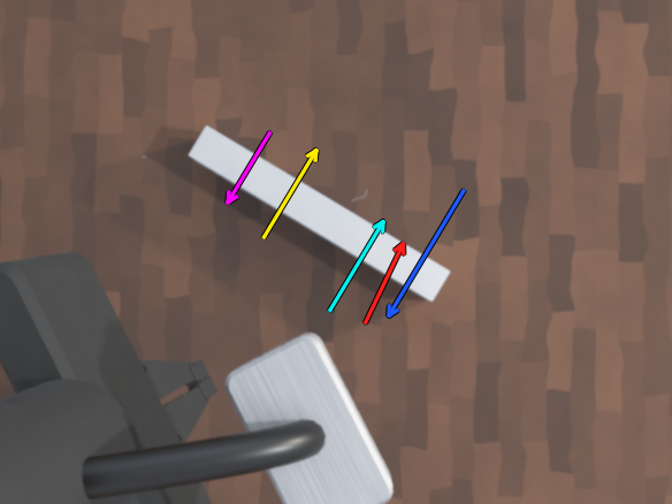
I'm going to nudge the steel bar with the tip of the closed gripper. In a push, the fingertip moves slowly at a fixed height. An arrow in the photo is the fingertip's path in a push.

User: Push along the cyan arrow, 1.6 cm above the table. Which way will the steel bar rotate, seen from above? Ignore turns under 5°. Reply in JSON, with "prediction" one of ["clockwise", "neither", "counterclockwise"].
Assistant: {"prediction": "counterclockwise"}

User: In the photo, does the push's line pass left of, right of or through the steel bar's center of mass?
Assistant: Right of it

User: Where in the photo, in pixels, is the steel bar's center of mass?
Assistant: [319, 215]

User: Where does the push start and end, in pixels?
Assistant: From [329, 310] to [383, 221]
